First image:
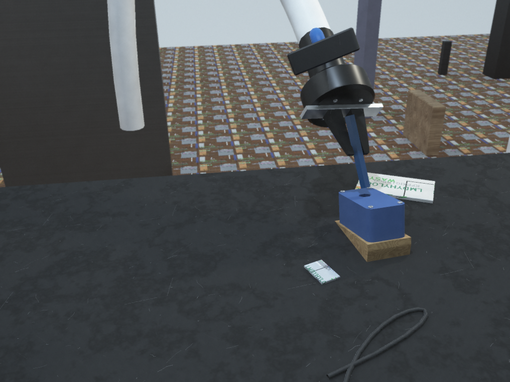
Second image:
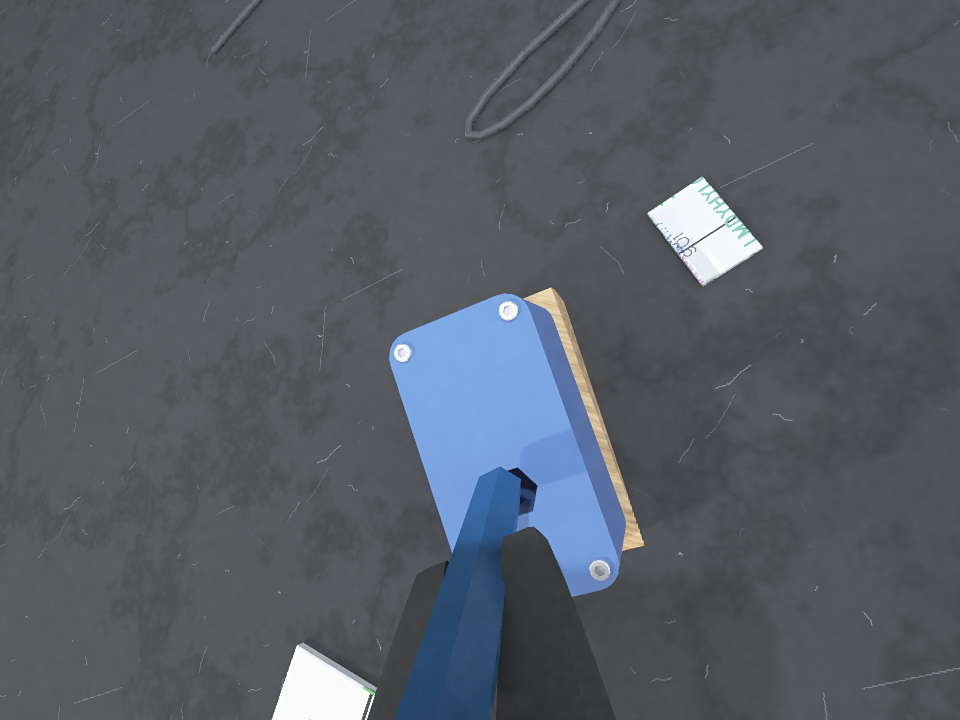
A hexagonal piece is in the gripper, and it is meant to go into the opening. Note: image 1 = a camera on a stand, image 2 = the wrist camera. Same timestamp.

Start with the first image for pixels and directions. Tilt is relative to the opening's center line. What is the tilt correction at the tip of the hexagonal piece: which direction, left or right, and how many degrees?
Left, 11°

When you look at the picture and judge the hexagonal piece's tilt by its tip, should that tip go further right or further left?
The tip should go further left.

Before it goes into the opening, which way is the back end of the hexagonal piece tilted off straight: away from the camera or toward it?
The back end is tilted 7° away from the camera.

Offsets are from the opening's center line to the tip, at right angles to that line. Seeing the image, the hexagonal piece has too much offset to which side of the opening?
The right

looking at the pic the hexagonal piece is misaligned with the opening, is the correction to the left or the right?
to the left

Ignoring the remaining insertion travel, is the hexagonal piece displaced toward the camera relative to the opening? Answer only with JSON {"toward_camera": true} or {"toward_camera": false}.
{"toward_camera": true}

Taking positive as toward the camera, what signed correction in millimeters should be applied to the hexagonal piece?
-3.3 mm
